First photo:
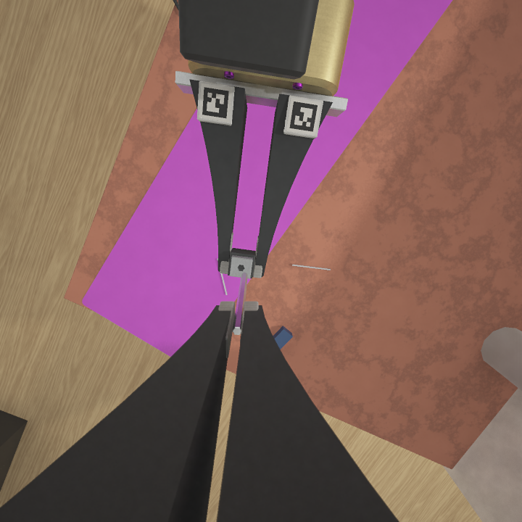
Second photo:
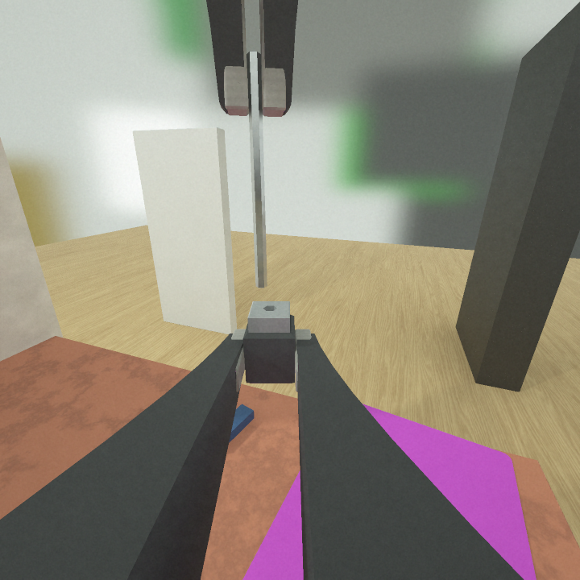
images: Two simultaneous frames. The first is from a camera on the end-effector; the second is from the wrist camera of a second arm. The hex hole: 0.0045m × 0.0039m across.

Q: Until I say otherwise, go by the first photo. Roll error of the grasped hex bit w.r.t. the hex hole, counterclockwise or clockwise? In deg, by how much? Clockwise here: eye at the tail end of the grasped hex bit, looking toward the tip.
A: Hard to tell from this view: somewhere between 24° clockwise and 16° counterclockwise. A closer look or another angle would help.
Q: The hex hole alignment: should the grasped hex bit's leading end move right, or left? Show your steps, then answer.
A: Tip at [244, 274], hex hole at [241, 268]
Gap along the axis ≈ 6.5 mm
Pushed straight in, it lands at [245, 272]
Its miss has a component of 3.9 px right
Scale that way ≈ 1.67 px/mm
Offset = 3.9 / 1.67 = 2.3 mm
Final answer: left
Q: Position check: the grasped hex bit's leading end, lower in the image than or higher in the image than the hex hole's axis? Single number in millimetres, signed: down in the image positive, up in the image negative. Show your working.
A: Tip at [244, 274], hex hole at [241, 268]
Gap along the axis ≈ 6.5 mm
Pushed straight in, it lands at [245, 272]
Its miss has a component of 4.0 px down in the image
Scale that way ≈ 1.62 px/mm
Offset = 4.0 / 1.62 = 2.5 mm
Final answer: +2.5
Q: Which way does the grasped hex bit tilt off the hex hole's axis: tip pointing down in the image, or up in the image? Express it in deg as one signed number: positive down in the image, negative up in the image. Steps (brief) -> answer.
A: Tip at [244, 274]
50 mm back along its center line: [239, 316]
If it were straight, that would be at [239, 308]
The difference has a component of 7.5 px down in the image
At about 2.39 px/mm, that's 7.5 / 2.39 = 3.1 mm
Its tail end leans asin(3.1 / 50) = 4° that way, so its tip points up in the image
Final answer: -4
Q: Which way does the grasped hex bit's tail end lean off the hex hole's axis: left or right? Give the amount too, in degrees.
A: 0°
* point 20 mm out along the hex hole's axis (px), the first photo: [239, 277]
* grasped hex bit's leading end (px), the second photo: [261, 286]
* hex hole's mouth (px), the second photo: [270, 308]
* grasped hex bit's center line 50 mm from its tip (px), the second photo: [255, 104]
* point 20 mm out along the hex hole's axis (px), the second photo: [268, 245]
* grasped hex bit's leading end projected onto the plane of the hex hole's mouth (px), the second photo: [262, 305]
